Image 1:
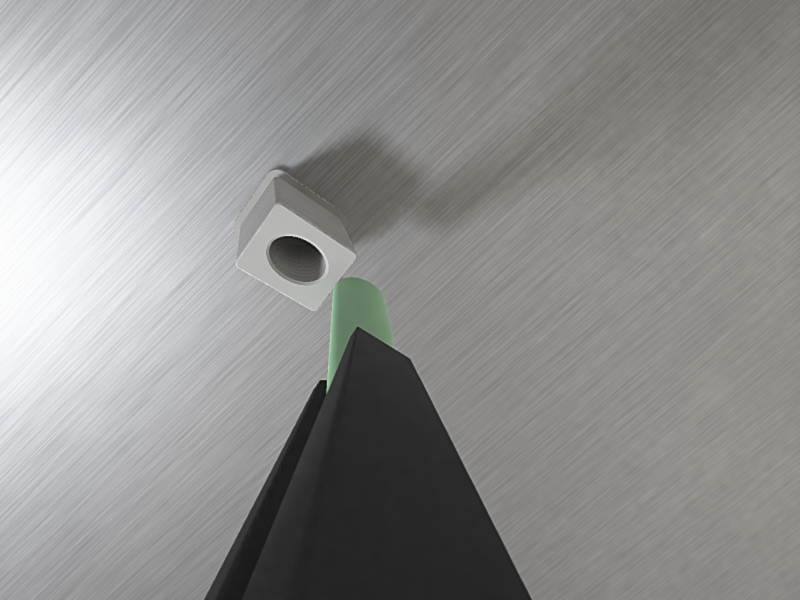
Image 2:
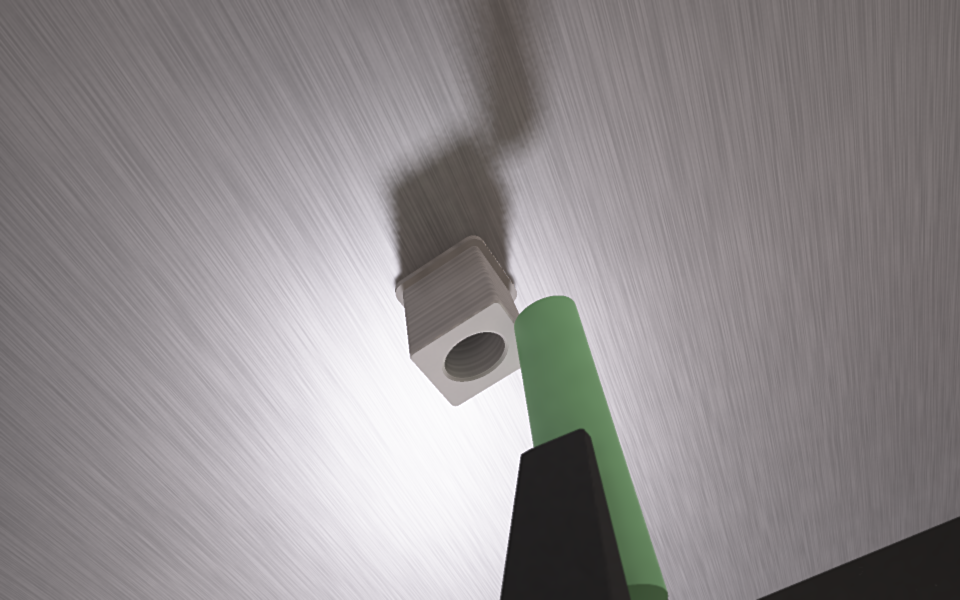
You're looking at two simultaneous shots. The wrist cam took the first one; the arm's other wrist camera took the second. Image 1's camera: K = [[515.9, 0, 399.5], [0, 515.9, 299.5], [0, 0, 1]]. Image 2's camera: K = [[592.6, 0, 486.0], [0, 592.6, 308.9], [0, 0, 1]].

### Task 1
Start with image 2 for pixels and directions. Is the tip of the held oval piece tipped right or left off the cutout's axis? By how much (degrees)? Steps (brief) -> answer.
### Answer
Tip at [544, 318]
30 mm back along its center line: [567, 411]
If it were straight, that would be at [586, 397]
The difference has a component of 22.3 px left
At about 5.33 px/mm, that's 22.3 / 5.33 = 4.2 mm
Its rear end leans asin(4.2 / 30) = 8° that way, so its tip points right
=> 8° right
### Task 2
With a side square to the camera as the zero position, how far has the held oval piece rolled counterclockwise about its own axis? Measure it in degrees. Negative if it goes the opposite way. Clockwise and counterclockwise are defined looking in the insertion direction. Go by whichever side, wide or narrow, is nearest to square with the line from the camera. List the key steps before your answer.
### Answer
Across its tip, its midline runs from [517, 334] to [573, 301]
Square to the camera, that would run from [512, 325] to [577, 310]
So it's rolled about 21° counterclockwise
=> 21
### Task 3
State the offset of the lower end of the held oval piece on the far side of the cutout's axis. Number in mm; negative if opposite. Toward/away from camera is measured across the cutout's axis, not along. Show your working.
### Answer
Image 2: tip at [544, 318], cutout at [475, 356]
Image 1: tip at [359, 298], cutout at [298, 260]
Let g be the gap along the axis, d the offset away from image 2's camera, and s the offset to the right in image 2
s ≈ 18.5 mm
In image 2 it looks -4.2 mm out along the axis: 0.57 g + 0.81 d - 0.09 s = -4.2
In image 1 it looks 14.4 mm across the axis (right is positive): -0.83 d + 0.56 s = 14.4
Solving: g = 2.5 mm, d = -4.9 mm
=> -4.9
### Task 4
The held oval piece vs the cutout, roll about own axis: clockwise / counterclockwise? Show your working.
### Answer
Across its tip, its midline runs from [517, 334] to [573, 301]
Matched to the cutout, that would run from [515, 332] to [574, 303]
So it's rolled about 4° counterclockwise
=> counterclockwise
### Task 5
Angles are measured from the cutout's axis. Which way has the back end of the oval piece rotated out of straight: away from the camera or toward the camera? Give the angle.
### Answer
Away from the camera, 4°
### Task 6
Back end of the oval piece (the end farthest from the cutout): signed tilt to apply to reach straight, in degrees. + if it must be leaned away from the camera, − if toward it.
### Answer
-4°
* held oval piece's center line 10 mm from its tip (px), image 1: [360, 312]
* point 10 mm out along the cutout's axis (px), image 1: [300, 274]
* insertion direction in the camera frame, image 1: [-0.23, -0.41, 0.88]
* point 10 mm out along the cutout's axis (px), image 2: [482, 381]
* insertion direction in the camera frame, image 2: [-0.17, -0.48, 0.86]
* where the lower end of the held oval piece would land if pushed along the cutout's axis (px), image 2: [542, 312]
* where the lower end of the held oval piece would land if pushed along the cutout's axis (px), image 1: [358, 294]
